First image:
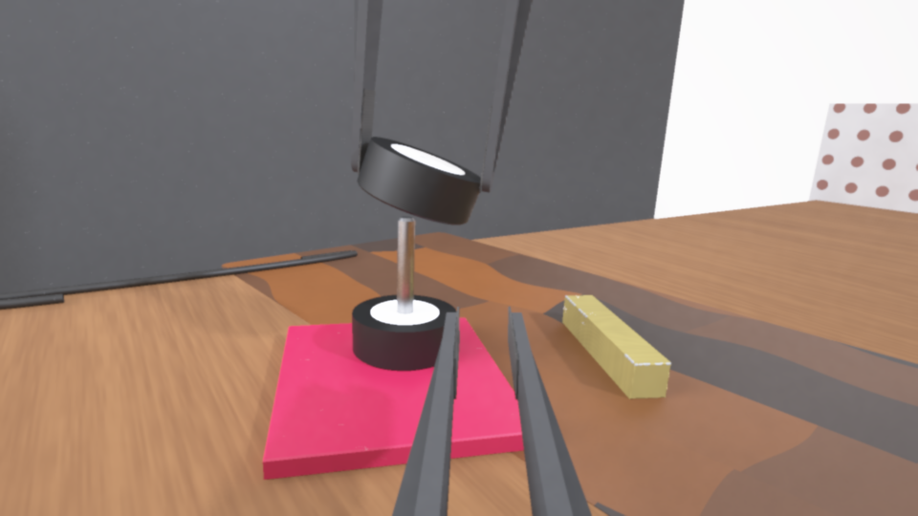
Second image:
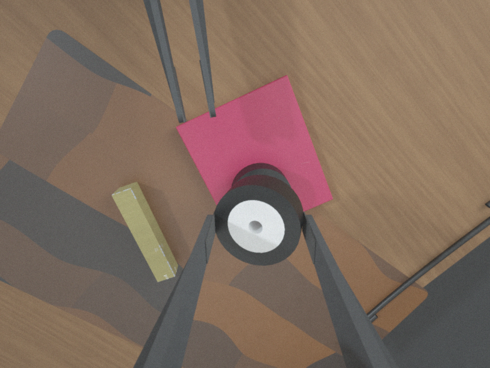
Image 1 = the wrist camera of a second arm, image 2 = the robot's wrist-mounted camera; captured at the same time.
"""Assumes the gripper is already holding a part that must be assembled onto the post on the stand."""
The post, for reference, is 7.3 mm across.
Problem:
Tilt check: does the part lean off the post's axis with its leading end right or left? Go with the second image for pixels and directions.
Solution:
Right
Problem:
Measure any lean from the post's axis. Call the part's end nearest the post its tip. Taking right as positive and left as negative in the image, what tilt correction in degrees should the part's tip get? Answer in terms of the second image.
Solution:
-18°
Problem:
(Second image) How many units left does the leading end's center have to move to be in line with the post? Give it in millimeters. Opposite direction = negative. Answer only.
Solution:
-2.3
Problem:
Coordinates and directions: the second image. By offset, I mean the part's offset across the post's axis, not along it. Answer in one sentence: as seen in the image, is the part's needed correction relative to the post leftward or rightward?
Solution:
Its needed correction is rightward.
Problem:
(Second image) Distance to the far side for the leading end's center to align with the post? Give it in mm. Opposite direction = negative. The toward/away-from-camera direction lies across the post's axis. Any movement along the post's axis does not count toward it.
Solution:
12.5
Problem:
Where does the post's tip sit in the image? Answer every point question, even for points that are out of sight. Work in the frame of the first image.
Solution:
[406, 217]
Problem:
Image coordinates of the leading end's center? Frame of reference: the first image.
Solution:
[413, 201]
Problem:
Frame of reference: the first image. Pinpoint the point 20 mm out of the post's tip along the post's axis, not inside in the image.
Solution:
[407, 169]
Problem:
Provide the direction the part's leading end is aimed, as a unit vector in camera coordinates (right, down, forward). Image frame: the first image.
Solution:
[-0.36, 0.89, 0.28]
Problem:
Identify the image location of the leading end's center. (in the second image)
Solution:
[262, 212]
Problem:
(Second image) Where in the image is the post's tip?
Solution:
[270, 223]
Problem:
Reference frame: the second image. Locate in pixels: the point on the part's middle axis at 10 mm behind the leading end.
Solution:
[258, 220]
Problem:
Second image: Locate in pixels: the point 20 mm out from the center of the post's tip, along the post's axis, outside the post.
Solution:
[275, 240]
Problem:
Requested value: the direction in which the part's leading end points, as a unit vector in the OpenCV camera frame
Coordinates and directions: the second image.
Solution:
[0.27, -0.33, 0.91]
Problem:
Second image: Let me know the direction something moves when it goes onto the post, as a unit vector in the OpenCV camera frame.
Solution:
[-0.06, -0.32, 0.95]
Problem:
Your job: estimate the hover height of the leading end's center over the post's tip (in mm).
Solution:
8.8 mm
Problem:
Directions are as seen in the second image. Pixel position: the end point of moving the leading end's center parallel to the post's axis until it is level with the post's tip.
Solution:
[260, 206]
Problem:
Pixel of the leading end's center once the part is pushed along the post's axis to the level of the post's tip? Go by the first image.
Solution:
[412, 223]
